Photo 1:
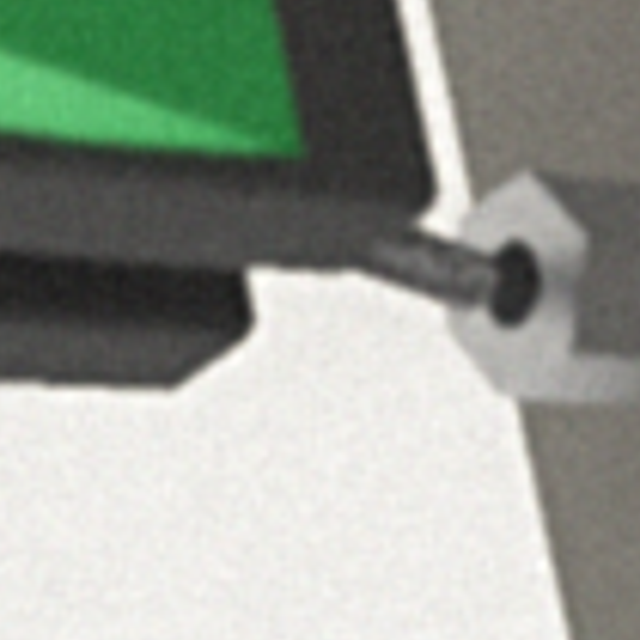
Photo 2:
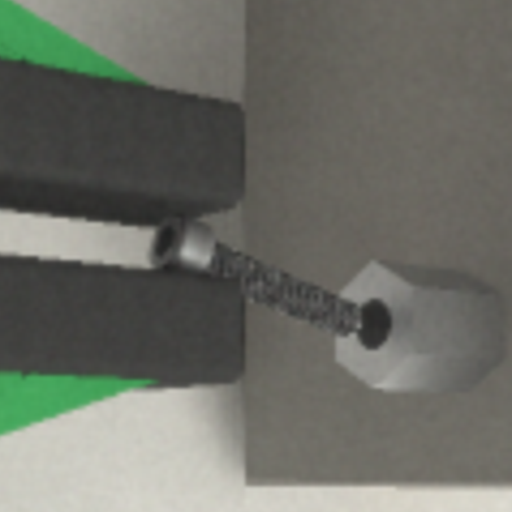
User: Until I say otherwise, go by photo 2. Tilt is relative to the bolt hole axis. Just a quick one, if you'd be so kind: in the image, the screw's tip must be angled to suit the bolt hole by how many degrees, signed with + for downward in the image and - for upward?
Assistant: -15°
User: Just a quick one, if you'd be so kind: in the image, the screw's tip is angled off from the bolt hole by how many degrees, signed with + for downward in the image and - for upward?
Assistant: +15°
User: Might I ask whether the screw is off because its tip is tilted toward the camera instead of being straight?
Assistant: Yes
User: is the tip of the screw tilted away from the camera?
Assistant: no
